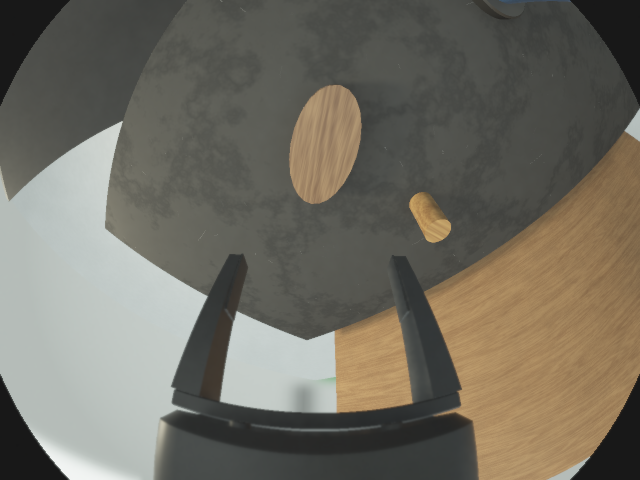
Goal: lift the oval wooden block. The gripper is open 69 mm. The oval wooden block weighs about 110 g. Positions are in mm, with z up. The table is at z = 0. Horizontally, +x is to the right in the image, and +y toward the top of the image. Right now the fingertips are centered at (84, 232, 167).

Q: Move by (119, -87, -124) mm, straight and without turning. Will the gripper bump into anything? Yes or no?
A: Yes

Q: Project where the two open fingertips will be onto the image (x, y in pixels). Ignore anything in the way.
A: (389, 231) and (437, 232)

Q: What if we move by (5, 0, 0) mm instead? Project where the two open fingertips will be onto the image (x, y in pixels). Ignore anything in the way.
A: (256, 260) and (399, 261)

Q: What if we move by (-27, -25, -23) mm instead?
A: (225, 258) and (330, 261)
